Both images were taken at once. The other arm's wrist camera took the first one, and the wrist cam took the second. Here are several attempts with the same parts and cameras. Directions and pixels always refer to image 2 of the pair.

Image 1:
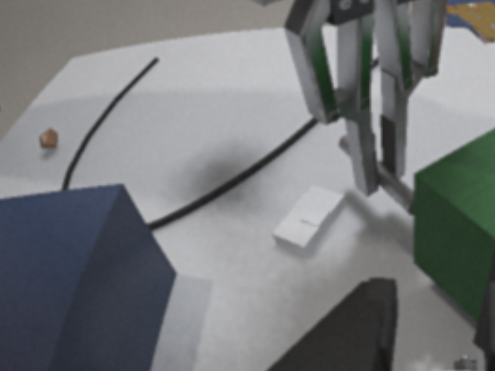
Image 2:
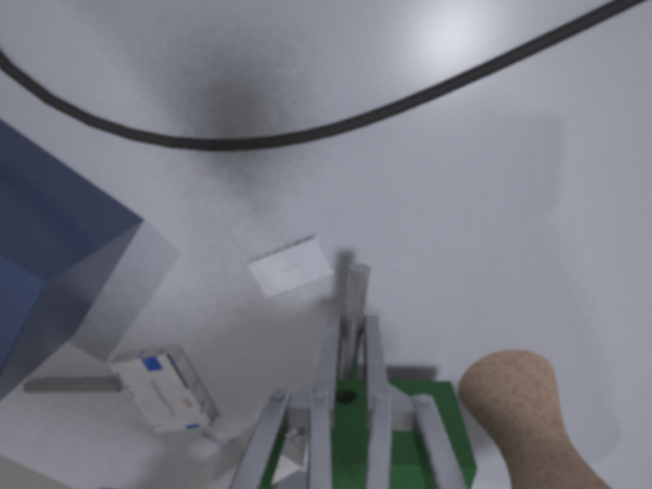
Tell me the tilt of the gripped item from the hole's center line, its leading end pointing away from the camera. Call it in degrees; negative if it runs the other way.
-2

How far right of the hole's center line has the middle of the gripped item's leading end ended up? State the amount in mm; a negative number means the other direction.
1.0

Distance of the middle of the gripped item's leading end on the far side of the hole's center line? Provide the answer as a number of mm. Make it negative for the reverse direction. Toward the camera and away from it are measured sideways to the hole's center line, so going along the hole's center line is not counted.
-1.2

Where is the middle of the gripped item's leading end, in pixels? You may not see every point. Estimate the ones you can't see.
[347, 375]

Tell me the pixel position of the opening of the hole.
[345, 394]

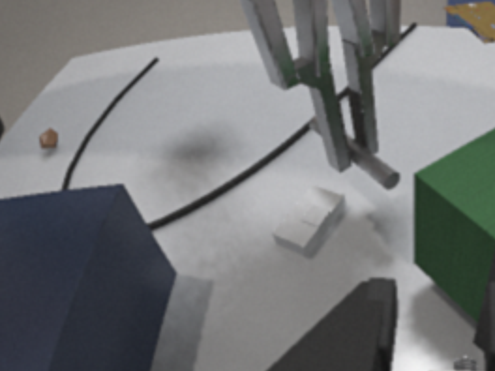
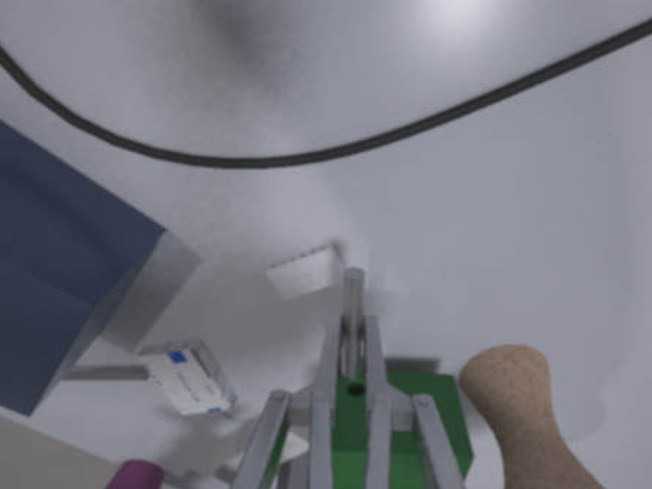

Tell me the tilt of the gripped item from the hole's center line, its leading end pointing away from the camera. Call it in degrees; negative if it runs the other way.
-1

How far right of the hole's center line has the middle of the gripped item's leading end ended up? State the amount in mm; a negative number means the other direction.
-3.0

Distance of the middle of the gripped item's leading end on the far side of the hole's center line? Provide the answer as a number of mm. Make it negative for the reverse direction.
-11.7

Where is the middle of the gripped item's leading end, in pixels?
[351, 371]

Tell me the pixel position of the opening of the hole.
[356, 387]

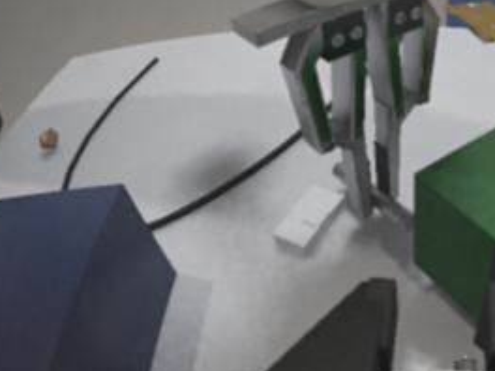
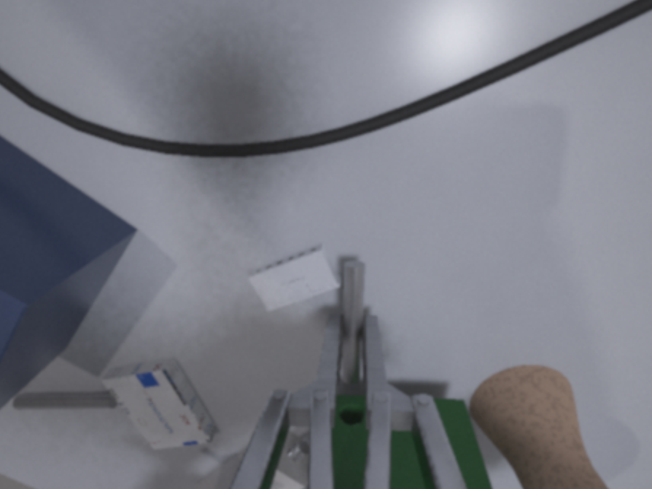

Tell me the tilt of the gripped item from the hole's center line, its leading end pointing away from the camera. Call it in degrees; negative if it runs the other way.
-7

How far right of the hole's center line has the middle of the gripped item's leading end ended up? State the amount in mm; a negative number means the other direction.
-0.8

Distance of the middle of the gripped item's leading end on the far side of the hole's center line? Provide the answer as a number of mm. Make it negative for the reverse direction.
9.8

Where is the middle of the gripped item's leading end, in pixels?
[351, 378]

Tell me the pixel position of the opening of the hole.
[351, 414]
